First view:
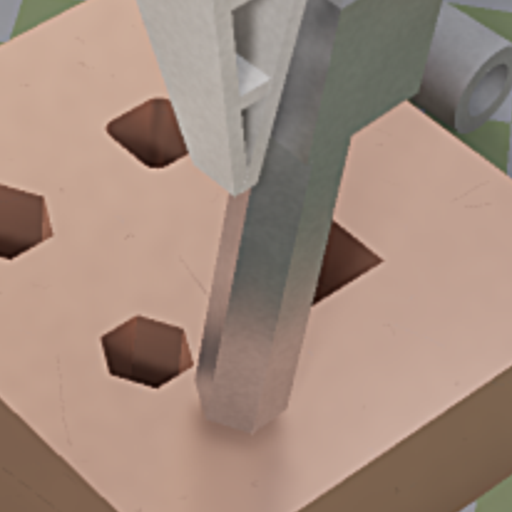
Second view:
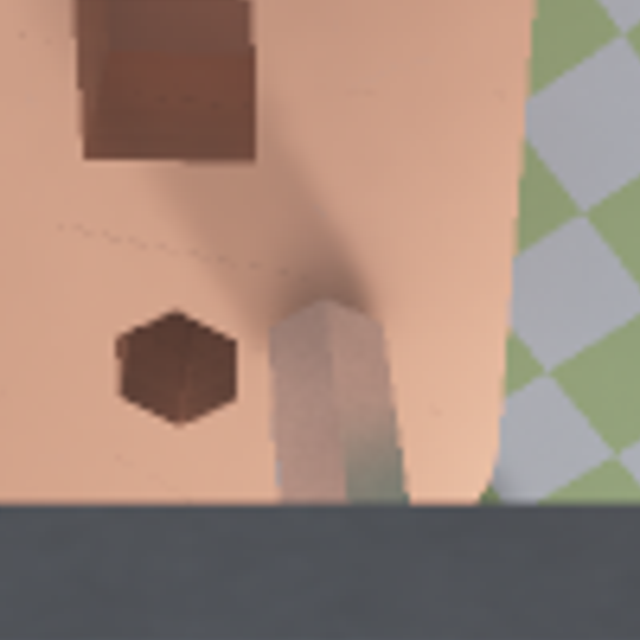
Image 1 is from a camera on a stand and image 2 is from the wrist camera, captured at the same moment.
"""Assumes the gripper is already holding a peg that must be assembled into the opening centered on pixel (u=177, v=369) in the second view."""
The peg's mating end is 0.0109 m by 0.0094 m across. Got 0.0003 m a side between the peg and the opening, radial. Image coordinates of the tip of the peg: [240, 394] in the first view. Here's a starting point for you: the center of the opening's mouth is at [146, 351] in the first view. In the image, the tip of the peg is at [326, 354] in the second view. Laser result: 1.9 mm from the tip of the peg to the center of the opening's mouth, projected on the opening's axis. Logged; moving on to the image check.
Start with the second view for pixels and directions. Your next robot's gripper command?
Swing the peg's rear end 4° left, pivoting on its leading end. Move the peg 12.2 mm left and 3.9 mm away from the camera. Then guide it straight in.
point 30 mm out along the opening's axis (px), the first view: [165, 169]
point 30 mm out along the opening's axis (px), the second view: [147, 588]
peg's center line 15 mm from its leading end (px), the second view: [337, 462]
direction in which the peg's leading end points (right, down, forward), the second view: [-0.07, -0.67, 0.74]
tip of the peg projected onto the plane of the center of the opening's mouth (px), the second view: [326, 342]
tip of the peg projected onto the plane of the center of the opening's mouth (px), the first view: [238, 405]
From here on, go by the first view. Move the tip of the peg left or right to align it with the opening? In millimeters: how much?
left, 11.2 mm
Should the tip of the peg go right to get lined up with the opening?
no
